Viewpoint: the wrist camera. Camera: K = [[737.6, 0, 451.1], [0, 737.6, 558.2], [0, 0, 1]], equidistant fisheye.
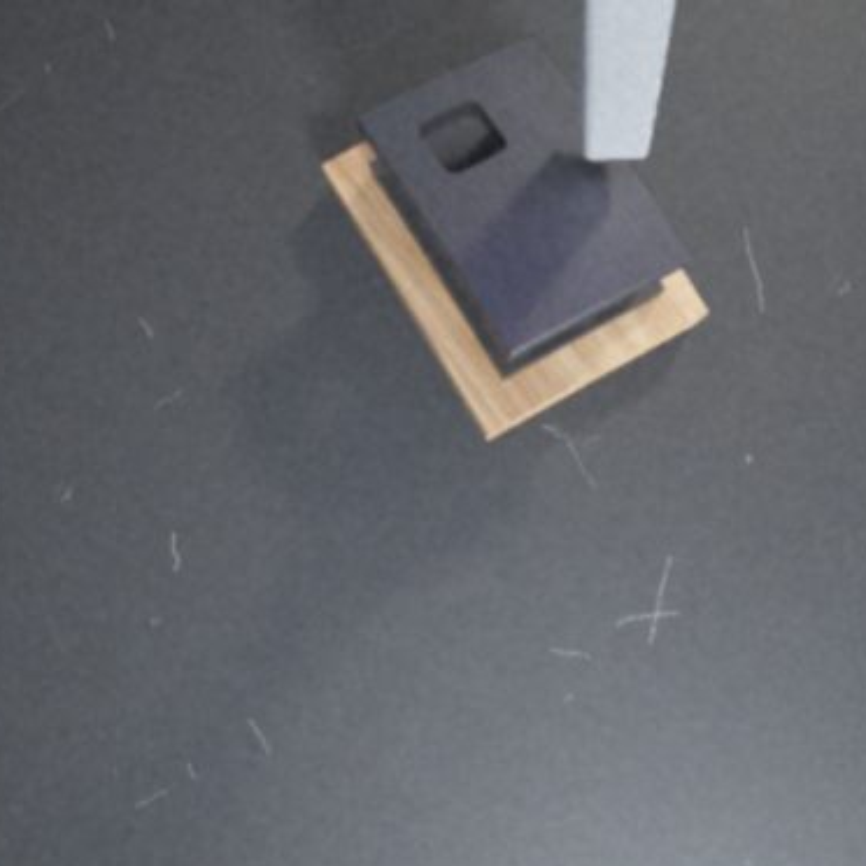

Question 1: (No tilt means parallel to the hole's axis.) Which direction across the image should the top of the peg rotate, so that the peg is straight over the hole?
Right
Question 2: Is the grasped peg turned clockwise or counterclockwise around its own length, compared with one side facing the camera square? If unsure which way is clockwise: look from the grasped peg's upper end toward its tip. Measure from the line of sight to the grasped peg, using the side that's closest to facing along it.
Counterclockwise
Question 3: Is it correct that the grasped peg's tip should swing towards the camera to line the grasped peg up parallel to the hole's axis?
Yes
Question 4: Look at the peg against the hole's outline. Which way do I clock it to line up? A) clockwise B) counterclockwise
B
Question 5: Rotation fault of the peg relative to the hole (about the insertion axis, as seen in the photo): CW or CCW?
CW
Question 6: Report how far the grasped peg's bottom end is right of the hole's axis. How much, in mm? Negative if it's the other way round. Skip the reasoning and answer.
28.2
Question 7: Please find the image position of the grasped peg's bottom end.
(613, 131)
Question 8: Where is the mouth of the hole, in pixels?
(462, 136)
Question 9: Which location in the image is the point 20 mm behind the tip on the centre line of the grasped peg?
(617, 76)
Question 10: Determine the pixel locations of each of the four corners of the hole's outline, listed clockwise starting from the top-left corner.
(414, 126), (475, 97), (512, 147), (450, 178)
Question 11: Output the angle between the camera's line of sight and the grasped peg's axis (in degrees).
29
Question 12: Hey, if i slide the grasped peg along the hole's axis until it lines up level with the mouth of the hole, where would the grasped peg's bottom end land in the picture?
(607, 146)
